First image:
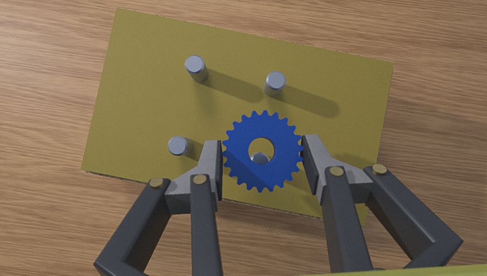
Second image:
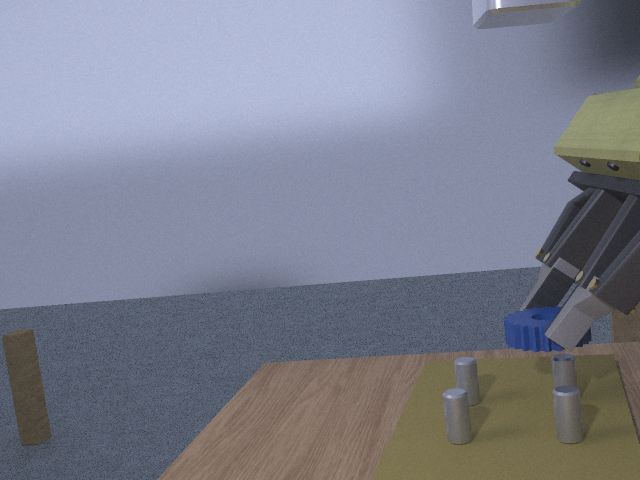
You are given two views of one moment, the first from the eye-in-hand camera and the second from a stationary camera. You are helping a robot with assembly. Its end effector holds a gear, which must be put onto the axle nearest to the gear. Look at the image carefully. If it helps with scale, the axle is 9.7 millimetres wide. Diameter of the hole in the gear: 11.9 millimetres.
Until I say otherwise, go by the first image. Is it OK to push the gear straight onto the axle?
No. Move the gear 5.6 mm down in the image. Then slide it straight on.

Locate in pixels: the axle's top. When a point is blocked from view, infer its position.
(260, 162)

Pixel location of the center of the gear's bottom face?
(260, 150)

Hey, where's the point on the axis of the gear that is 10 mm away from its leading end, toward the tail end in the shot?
(262, 151)

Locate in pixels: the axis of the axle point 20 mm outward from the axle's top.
(263, 164)

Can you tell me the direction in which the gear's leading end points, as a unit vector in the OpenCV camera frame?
[0.00, 0.04, 1.00]

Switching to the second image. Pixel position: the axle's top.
(563, 356)

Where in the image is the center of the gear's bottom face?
(548, 340)

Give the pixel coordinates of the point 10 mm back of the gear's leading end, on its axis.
(546, 317)

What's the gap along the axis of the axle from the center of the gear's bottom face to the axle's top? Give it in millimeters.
7.5 mm

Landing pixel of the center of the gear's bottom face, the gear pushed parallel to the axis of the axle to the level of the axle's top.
(549, 357)

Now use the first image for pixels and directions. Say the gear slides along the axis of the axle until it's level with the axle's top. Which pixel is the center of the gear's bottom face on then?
(259, 150)

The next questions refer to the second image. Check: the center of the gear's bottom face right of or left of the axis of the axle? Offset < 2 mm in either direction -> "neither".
left

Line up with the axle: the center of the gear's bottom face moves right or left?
right
